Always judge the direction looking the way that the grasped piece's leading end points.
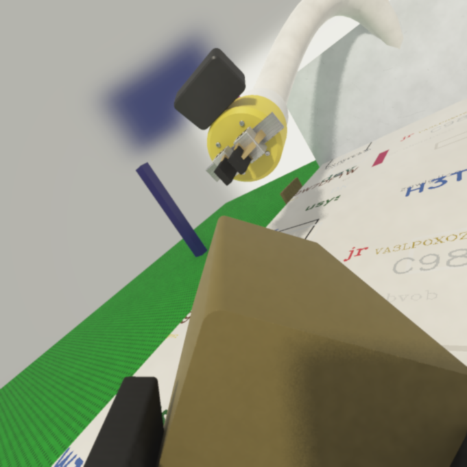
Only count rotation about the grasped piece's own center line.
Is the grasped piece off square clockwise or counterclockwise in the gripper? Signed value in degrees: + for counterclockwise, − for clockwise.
-17
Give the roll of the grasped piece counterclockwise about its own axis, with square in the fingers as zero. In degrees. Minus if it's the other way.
-17
